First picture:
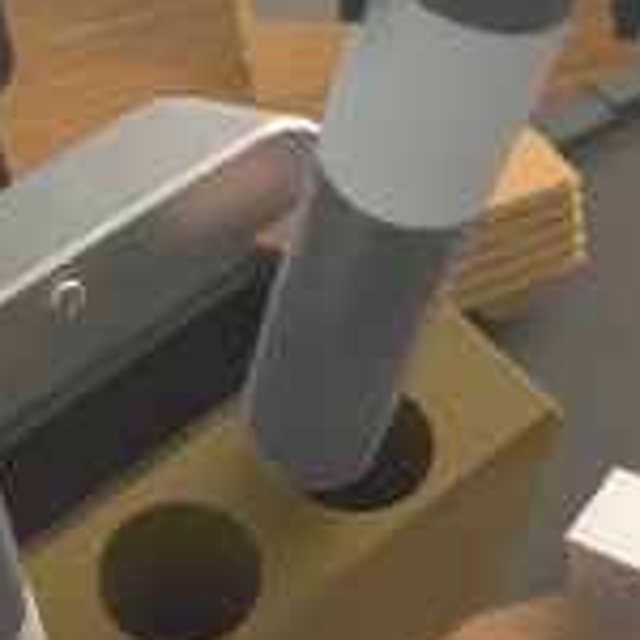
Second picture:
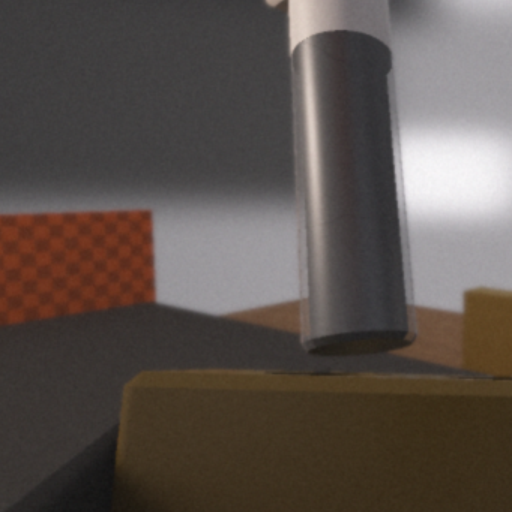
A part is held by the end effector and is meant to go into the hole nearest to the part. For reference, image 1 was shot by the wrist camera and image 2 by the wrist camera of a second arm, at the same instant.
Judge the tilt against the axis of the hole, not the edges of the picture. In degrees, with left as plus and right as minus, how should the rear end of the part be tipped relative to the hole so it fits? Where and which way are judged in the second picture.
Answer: -6°
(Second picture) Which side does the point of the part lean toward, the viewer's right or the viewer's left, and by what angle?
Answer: The viewer's right, 6°
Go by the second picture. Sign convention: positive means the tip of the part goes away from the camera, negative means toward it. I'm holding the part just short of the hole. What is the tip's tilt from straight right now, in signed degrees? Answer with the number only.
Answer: -8
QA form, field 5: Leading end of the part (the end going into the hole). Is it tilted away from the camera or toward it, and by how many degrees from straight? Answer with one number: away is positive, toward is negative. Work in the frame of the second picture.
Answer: -8°
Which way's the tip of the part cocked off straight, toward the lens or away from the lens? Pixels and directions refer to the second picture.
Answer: Toward
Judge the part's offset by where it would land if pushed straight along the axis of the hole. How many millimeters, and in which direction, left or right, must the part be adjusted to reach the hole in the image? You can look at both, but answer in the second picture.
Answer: 4.2 mm, left
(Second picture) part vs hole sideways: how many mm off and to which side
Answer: 4.2 mm, right
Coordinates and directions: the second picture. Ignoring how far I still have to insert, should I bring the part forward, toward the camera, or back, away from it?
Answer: I should bring it back.
